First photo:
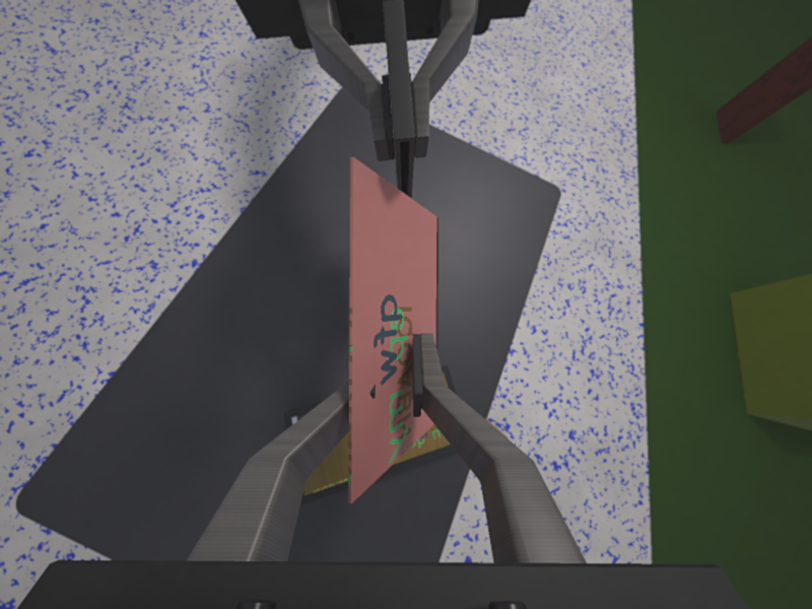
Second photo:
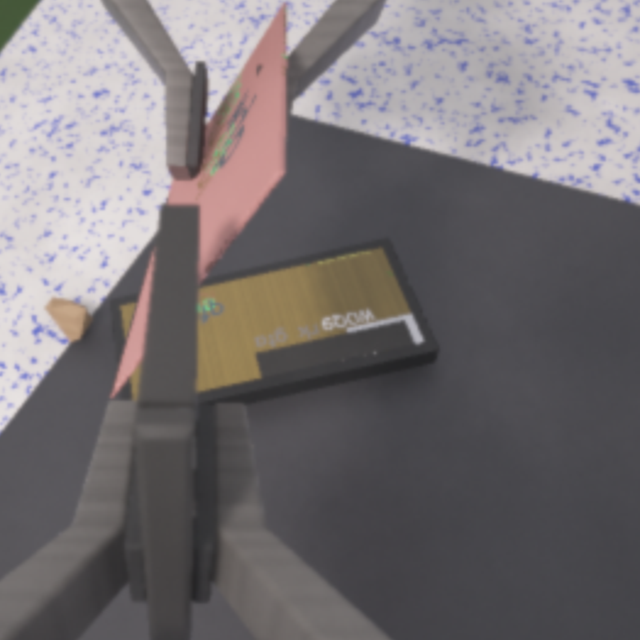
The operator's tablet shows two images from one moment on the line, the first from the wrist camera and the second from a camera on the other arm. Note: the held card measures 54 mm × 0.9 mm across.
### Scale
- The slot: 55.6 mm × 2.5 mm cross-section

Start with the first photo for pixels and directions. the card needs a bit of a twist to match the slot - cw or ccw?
cw
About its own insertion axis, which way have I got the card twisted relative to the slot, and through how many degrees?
Counterclockwise, through 30 degrees.
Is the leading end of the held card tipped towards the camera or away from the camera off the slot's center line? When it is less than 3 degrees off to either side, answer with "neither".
neither
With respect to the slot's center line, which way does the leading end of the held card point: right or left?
right
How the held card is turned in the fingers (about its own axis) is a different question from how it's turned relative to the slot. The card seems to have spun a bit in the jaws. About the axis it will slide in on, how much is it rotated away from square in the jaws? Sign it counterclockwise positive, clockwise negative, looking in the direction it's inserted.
30°
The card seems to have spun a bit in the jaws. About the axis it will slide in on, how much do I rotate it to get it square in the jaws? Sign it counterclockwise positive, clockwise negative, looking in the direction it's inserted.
-30°
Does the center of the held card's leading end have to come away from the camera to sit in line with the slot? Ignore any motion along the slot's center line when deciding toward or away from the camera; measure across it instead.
yes
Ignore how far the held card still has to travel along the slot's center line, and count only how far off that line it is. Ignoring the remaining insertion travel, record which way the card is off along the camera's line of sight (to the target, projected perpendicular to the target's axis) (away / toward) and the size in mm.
Toward, 8.1 mm
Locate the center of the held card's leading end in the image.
(406, 195)
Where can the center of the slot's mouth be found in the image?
(405, 187)
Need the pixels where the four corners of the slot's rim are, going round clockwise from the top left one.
(399, 142), (409, 141), (407, 213), (402, 213)
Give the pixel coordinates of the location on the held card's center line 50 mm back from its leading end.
(405, 345)
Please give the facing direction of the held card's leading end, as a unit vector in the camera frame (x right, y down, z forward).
[0.01, -1.00, 0.00]
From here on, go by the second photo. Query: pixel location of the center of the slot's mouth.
(180, 365)
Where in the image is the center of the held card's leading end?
(182, 302)
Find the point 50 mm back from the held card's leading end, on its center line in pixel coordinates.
(211, 162)
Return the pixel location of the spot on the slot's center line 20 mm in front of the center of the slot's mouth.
(184, 290)
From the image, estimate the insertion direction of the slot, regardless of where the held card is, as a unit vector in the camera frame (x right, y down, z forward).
[0.00, 0.67, -0.74]
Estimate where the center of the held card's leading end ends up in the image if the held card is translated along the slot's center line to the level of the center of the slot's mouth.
(181, 327)
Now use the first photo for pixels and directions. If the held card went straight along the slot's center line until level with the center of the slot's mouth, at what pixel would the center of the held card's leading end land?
(404, 177)
